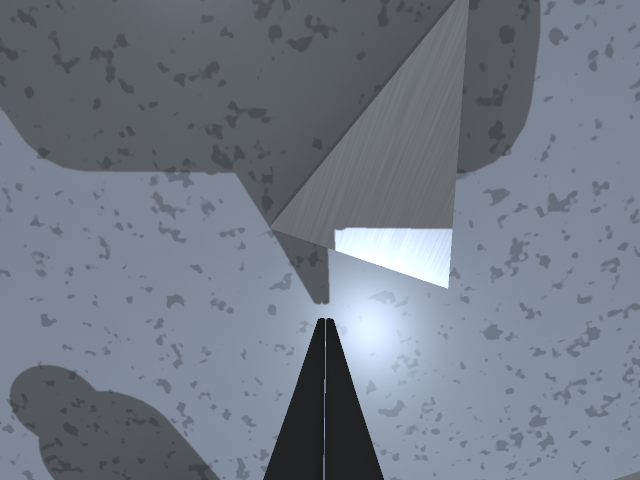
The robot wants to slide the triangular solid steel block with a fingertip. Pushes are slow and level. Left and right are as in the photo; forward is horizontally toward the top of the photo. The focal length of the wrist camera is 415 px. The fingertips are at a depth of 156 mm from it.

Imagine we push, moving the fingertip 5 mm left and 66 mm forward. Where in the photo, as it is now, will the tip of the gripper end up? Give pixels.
(311, 144)

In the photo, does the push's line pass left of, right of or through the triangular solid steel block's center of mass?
Left of it

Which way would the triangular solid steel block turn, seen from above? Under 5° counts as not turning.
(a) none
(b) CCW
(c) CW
c

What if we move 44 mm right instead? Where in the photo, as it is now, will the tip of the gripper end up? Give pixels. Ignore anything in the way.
(443, 325)

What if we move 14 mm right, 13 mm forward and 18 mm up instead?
(367, 315)

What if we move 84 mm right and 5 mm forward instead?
(553, 314)
